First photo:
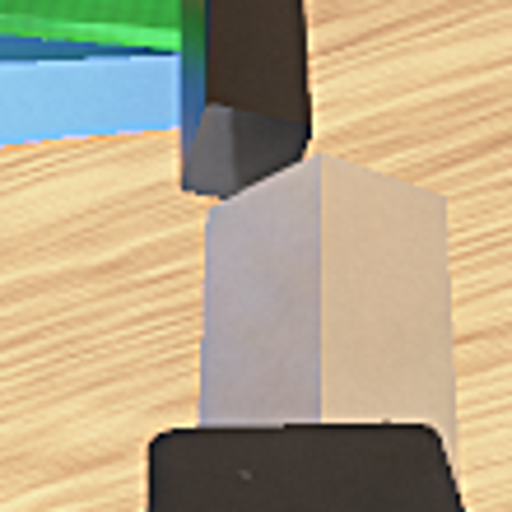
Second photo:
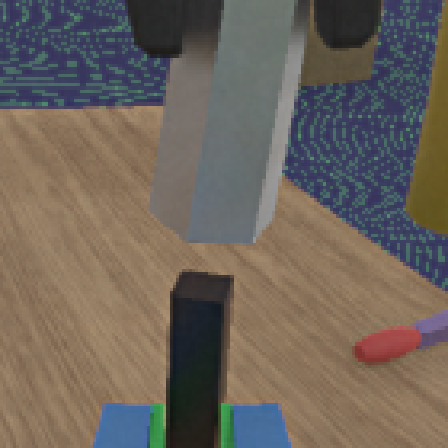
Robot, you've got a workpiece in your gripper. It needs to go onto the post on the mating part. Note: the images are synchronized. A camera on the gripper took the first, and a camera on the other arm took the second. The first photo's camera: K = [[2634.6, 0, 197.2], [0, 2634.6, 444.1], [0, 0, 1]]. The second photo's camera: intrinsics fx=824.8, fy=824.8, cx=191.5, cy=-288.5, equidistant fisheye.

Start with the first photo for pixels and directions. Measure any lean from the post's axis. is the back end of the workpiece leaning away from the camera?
yes

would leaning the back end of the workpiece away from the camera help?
no

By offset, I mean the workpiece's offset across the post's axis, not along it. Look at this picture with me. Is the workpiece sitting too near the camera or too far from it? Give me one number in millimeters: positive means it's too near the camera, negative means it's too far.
-1.1 mm

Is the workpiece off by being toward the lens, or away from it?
Away from the lens, 1.1 mm.

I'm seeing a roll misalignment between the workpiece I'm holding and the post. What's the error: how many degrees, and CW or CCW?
10° CW

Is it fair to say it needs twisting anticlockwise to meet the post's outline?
Yes

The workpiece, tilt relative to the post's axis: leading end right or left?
right

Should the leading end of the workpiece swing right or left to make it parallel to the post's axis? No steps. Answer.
left
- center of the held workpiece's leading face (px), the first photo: (330,248)
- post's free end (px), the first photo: (245,158)
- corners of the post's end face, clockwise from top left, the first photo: (206,102), (315,126), (283,212), (177,190)
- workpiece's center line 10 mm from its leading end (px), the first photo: (331,382)
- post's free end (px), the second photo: (202,285)
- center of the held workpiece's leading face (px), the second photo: (210,218)
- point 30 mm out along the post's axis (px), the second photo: (212,51)
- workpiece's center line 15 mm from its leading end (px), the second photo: (229,107)
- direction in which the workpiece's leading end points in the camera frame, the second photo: [-0.14, 0.99, -0.10]
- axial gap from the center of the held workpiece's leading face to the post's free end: 7.1 mm
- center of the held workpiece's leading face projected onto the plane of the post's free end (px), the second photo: (208,266)
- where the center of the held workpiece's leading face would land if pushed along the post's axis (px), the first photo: (325,170)

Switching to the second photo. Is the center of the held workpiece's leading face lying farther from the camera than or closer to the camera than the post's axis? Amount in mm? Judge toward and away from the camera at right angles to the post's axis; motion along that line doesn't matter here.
4.6 mm farther

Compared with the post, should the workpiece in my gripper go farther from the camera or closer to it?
It should go closer to the camera.
